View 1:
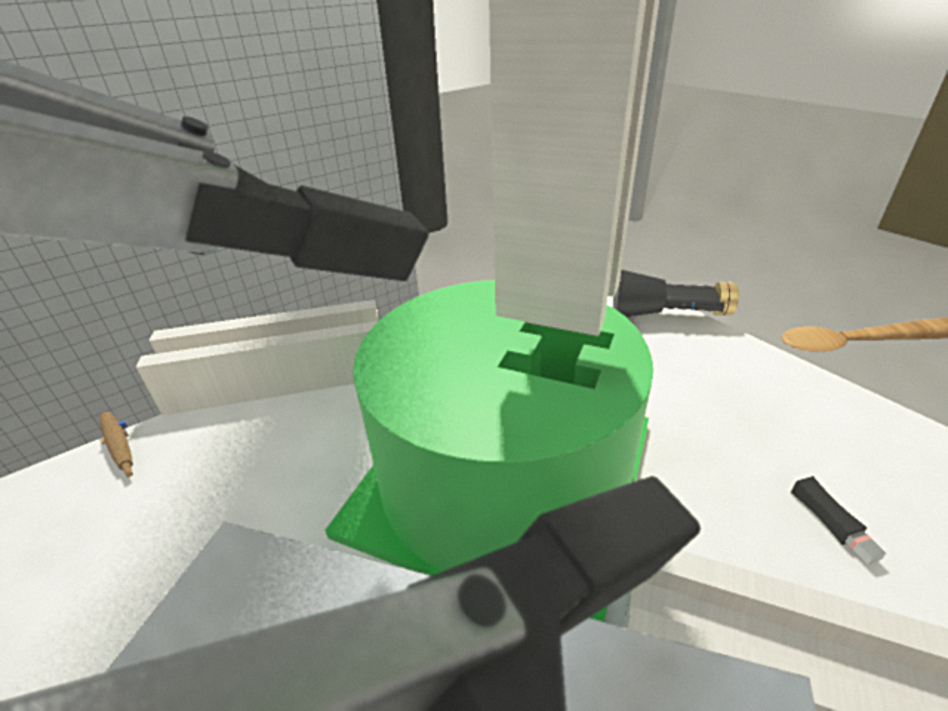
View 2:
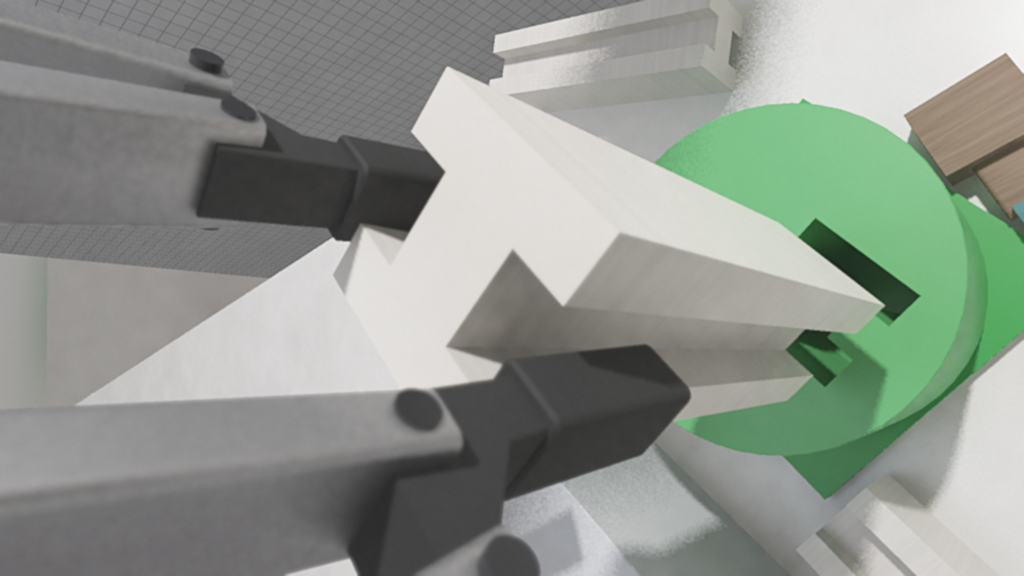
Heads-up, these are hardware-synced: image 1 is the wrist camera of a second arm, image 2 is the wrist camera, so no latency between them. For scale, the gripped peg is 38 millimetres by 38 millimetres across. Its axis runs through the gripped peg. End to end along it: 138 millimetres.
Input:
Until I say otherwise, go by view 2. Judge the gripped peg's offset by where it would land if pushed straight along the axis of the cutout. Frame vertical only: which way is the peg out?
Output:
Toward the bottom
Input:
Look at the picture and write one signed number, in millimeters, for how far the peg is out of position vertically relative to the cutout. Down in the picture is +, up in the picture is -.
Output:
+5.0 mm
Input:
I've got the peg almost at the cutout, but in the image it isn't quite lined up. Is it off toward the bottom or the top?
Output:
bottom
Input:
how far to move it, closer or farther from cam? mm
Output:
closer, 2.3 mm
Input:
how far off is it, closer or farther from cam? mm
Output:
farther, 2.3 mm
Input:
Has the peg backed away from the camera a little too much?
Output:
Yes
